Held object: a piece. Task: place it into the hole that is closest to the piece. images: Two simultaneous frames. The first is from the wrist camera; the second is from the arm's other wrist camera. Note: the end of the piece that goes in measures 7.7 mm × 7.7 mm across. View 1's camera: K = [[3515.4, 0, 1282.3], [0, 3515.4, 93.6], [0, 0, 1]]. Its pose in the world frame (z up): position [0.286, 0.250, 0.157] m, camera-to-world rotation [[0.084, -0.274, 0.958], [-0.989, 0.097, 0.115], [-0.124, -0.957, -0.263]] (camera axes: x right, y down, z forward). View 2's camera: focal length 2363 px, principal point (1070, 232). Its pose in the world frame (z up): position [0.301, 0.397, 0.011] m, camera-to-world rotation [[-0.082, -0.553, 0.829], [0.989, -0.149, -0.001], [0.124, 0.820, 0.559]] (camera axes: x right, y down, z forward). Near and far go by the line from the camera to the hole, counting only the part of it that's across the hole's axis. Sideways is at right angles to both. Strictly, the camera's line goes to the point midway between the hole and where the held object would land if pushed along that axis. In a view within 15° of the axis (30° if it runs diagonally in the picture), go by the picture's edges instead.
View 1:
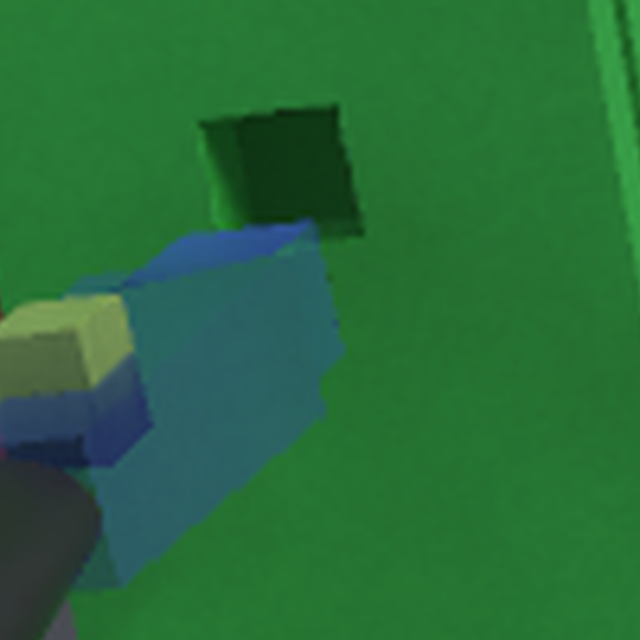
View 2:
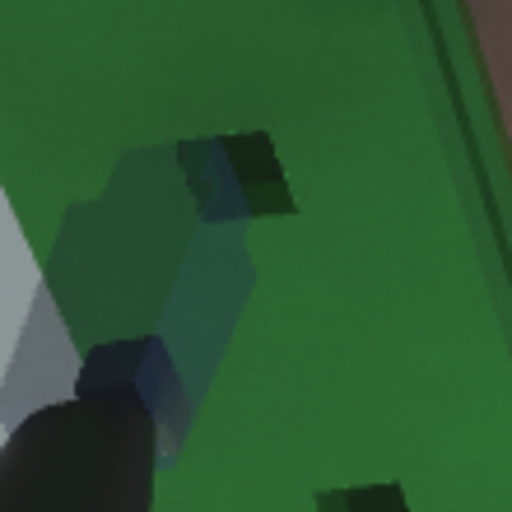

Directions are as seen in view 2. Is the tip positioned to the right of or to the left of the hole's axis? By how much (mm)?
3.1 mm left
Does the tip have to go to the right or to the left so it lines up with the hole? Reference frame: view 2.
Right
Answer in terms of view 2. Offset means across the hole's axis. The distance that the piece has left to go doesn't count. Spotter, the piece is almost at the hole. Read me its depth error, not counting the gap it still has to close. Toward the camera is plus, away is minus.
+3.0 mm
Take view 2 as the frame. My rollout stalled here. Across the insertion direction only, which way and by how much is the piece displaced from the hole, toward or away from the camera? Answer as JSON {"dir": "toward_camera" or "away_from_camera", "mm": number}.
{"dir": "toward_camera", "mm": 3.0}
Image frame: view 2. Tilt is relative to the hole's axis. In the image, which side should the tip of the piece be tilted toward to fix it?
Right
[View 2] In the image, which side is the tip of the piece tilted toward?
Left
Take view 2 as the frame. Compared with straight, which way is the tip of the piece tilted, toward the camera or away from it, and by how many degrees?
Away from the camera, 3°
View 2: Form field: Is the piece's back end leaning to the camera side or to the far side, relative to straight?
The back end leans 3° to the camera side.
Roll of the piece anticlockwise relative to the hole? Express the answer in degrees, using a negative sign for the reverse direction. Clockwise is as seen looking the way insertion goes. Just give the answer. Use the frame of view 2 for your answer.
1
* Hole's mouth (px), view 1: (280, 181)
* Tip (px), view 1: (266, 291)
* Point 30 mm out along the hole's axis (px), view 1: (97, 362)
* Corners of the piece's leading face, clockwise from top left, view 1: (184, 233), (316, 218), (347, 349), (216, 364)
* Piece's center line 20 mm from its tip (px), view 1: (116, 423)
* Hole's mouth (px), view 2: (235, 177)
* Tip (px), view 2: (188, 180)
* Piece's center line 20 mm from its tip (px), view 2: (128, 328)
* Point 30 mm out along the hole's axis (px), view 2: (121, 403)
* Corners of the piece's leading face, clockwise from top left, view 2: (123, 148), (219, 131), (252, 211), (158, 228)
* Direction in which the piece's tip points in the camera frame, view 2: [-0.09, -0.55, 0.83]
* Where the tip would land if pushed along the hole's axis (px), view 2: (213, 134)
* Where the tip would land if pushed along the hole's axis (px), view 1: (302, 252)
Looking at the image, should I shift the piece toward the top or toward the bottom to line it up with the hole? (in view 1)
Shift it toward the top of the image.
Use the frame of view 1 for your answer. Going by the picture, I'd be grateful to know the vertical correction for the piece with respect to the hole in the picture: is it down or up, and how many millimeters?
Up, 4.2 mm
